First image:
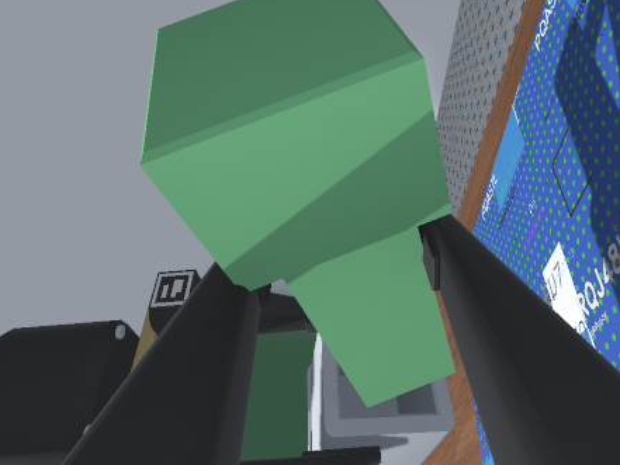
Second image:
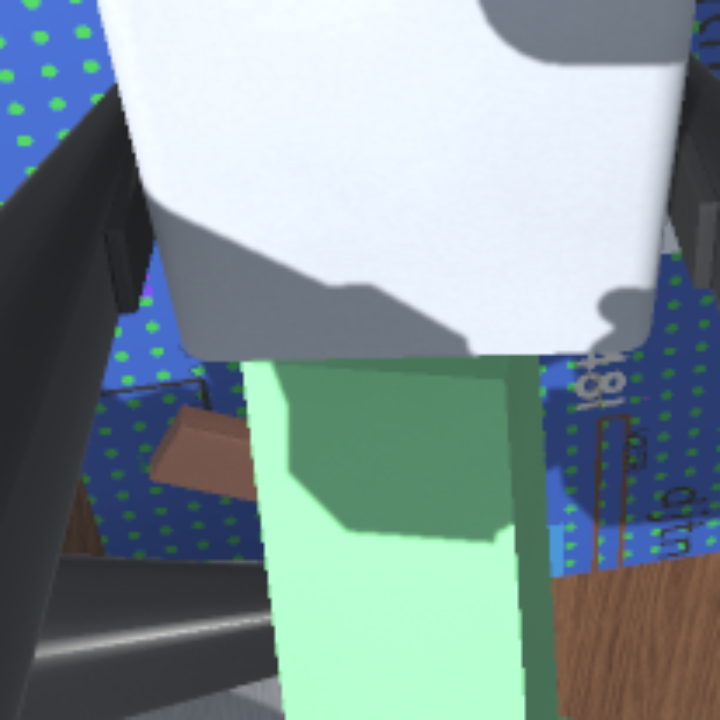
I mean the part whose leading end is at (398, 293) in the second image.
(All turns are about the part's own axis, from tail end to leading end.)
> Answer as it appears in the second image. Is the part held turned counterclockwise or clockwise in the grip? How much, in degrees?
Clockwise, 11°
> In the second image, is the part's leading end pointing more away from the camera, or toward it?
Toward
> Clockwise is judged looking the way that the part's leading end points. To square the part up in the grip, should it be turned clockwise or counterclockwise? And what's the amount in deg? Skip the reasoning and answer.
Clockwise, 11°
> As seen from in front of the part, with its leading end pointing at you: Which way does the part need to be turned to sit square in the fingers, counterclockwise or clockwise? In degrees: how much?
Counterclockwise, 11°
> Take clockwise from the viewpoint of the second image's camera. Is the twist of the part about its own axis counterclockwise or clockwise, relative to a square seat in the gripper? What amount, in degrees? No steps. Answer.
Clockwise, 11°
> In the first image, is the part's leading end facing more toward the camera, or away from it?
Away
